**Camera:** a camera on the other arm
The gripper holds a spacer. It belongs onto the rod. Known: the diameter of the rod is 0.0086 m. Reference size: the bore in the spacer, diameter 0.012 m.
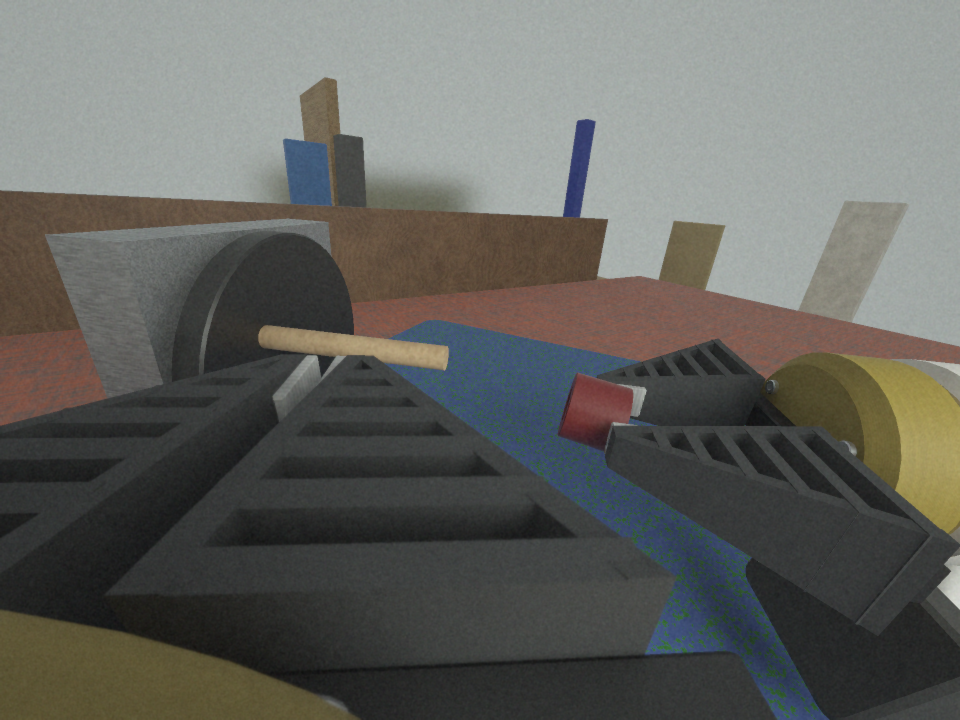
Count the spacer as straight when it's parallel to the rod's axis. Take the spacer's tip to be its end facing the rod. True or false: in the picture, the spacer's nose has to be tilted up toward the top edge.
False
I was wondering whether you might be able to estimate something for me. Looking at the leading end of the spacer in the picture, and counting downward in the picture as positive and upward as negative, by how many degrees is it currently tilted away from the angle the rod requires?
-10°
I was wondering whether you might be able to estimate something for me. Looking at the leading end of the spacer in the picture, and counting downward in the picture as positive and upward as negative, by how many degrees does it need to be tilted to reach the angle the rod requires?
+10°
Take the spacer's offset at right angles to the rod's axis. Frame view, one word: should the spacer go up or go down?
up
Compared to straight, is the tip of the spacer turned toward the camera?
No
